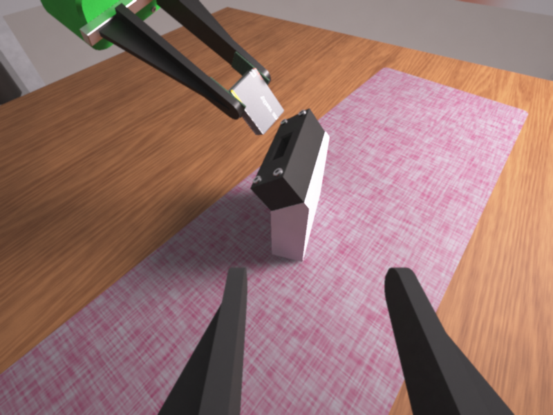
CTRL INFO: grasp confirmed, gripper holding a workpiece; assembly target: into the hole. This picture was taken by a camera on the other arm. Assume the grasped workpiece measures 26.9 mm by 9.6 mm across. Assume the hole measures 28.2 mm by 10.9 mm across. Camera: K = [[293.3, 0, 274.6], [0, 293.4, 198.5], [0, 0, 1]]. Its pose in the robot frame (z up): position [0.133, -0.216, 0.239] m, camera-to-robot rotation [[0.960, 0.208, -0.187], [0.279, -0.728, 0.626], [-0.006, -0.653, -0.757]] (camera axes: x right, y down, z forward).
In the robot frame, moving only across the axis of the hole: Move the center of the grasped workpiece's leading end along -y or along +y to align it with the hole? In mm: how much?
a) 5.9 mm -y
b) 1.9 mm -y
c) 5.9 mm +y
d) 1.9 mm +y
a
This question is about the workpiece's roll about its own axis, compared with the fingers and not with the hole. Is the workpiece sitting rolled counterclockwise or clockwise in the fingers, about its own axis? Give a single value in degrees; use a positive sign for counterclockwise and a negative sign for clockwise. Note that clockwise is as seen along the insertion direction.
-2
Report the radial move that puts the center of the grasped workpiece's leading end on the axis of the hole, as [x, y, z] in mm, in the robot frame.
[-0.5, -5.9, -0.4]
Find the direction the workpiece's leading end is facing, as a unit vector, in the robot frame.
[0.58, -0.01, -0.81]
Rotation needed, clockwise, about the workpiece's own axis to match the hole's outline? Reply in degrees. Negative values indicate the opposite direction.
-24
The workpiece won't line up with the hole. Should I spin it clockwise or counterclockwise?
Spin it 24° counterclockwise.
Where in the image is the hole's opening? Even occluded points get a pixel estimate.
(281, 146)
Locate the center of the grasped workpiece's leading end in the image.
(270, 123)
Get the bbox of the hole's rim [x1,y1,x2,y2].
[270, 132, 291, 160]
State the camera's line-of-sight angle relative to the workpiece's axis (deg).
72°
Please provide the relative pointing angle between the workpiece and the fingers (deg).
25°
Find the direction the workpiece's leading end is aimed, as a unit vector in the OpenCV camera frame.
[0.56, 0.66, 0.50]
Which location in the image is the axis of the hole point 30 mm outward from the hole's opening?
(257, 115)
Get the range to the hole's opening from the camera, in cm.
23.0 cm
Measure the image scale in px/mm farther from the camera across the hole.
0.5
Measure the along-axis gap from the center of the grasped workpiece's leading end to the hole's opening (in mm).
17.9 mm
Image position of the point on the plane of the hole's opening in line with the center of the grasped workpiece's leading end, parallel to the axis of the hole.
(284, 141)
